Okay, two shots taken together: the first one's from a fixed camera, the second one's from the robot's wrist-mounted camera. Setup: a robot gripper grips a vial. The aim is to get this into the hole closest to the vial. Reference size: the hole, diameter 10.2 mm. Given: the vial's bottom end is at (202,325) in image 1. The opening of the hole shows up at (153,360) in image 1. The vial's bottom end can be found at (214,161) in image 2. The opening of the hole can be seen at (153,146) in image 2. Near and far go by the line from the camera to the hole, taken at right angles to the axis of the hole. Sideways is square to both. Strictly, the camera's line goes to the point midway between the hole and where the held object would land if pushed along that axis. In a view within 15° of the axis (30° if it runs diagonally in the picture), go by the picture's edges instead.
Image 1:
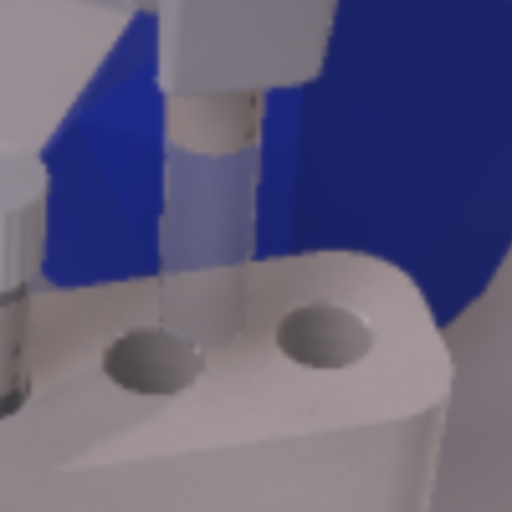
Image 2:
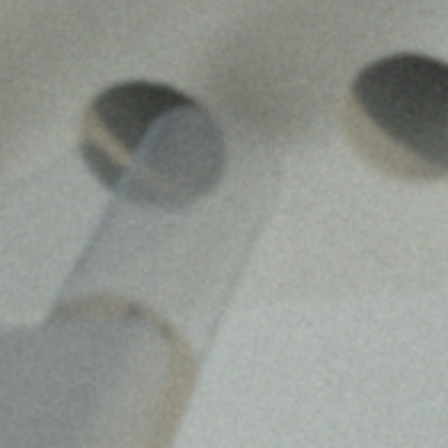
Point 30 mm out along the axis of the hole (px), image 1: (173,133)
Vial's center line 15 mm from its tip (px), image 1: (209,206)
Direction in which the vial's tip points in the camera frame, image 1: [0.05, 0.68, 0.73]
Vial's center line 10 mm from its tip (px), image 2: (178,235)
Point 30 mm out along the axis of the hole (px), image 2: (40,423)
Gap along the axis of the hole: 3.5 mm
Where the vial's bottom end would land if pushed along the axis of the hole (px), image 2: (224,133)
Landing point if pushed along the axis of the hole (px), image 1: (199,349)
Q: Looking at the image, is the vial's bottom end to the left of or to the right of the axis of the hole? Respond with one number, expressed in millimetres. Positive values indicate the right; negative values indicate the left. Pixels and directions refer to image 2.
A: 4.1
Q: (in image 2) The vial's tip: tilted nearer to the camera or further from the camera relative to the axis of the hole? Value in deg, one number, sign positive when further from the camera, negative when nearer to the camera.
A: 4
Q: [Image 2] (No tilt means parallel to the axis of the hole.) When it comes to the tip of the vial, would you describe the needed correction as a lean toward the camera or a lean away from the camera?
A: Toward
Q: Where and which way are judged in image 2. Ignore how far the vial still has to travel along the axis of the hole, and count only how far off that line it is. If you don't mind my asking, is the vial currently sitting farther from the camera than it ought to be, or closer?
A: closer
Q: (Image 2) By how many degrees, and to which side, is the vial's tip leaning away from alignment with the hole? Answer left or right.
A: 3 degrees, right
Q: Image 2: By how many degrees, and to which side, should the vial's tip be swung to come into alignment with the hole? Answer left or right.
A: 3 degrees, left
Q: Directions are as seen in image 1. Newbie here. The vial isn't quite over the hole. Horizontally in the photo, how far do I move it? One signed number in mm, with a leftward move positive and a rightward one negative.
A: +4.8 mm
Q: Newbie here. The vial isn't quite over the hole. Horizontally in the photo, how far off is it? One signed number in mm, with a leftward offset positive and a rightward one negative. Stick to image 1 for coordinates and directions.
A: -4.8 mm
